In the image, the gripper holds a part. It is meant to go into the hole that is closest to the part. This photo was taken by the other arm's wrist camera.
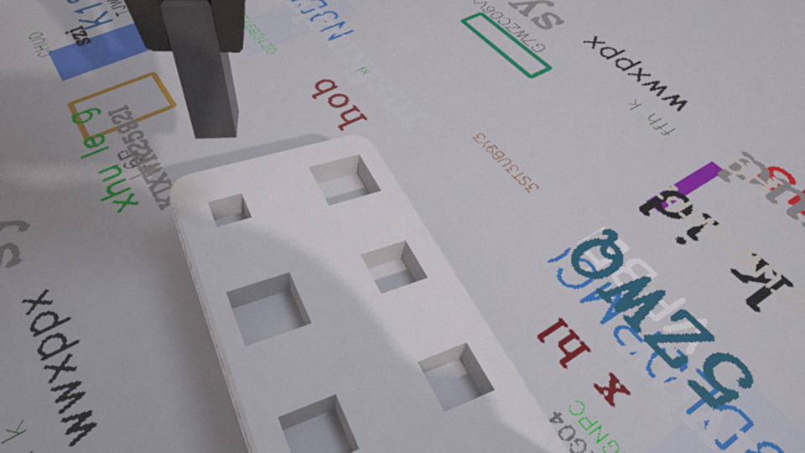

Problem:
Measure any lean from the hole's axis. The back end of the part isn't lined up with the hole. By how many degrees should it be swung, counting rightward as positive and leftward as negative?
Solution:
+2°
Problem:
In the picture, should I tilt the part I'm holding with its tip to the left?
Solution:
Yes
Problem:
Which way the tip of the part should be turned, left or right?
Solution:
It should be turned to the left.
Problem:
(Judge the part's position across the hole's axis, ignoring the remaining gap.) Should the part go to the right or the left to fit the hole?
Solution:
It should go to the left.
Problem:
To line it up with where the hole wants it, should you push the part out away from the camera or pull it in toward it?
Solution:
Push out
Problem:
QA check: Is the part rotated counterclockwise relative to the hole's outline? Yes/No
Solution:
No
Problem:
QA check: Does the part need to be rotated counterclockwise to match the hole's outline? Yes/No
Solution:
Yes
